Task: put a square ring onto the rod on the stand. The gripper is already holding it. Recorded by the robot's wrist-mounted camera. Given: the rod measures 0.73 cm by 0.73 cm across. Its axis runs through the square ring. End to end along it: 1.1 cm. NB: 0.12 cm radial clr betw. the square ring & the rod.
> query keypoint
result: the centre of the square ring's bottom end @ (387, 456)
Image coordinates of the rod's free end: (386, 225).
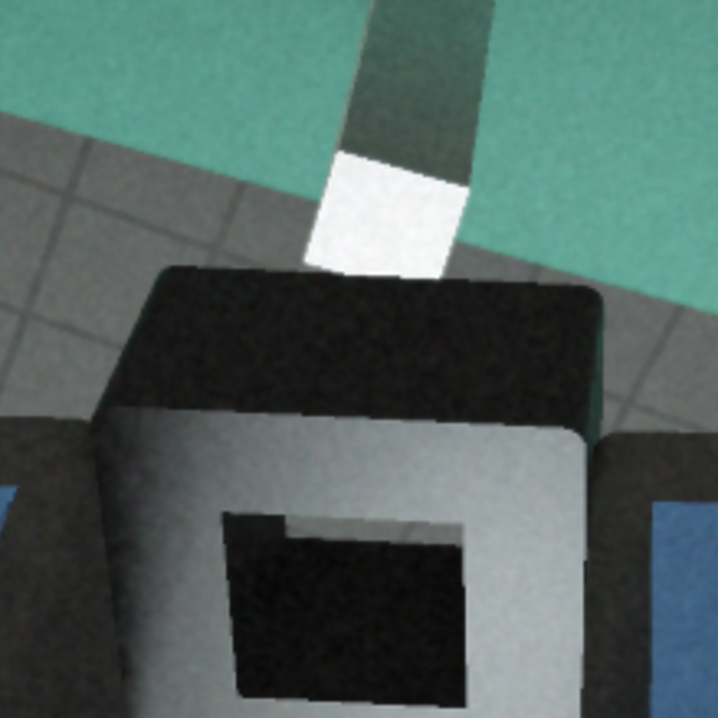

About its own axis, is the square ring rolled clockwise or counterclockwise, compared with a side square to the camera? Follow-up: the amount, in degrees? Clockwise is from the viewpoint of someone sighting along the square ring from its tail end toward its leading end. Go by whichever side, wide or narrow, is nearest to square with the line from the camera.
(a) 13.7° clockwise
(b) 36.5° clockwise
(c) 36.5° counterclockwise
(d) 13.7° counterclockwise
d
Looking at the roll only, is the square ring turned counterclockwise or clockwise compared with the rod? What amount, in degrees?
counterclockwise, 17.1°
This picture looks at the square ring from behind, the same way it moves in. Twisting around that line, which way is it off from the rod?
Counterclockwise.
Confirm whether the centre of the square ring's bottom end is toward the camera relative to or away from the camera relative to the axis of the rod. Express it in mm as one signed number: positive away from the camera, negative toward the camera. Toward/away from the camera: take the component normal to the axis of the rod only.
-2.7
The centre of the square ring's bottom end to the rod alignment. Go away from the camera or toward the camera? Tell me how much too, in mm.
away, 2.7 mm
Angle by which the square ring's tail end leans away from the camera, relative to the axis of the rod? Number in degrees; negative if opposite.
-0.3
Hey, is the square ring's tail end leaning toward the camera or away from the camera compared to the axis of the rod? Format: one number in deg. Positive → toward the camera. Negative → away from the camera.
+0.3
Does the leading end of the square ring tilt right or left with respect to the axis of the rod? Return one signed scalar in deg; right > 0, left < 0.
+3.0
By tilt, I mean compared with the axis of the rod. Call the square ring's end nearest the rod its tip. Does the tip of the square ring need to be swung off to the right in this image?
No.
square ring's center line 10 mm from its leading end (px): (351, 595)
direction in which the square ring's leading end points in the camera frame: [0.04, -0.52, 0.86]
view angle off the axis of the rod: 30.9°
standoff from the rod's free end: 24.3 mm
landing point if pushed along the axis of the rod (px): (431, 191)
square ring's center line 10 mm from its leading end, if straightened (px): (364, 598)
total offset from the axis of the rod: 3.4 mm
